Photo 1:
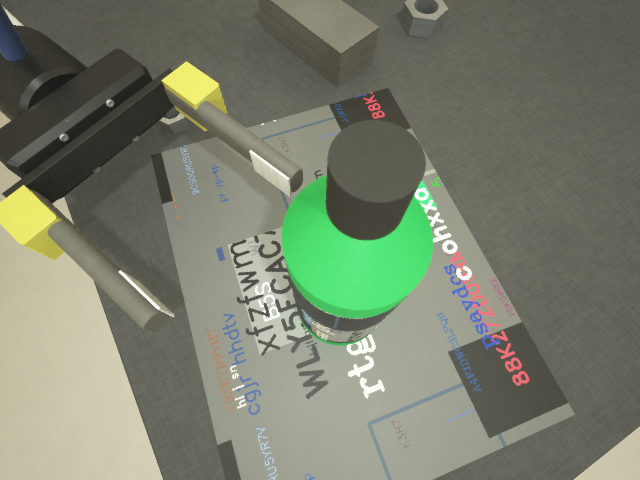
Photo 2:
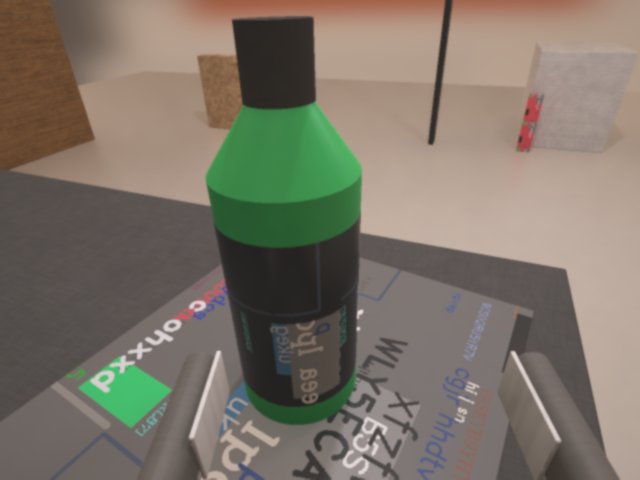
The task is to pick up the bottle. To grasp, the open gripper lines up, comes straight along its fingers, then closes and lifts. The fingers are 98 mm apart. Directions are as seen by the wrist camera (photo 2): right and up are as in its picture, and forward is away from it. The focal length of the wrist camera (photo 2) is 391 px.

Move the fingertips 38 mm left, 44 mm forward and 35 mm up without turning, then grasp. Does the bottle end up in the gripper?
Yes.

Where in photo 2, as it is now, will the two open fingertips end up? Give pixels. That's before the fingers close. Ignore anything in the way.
(168, 265) and (377, 264)

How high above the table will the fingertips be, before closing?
82 mm
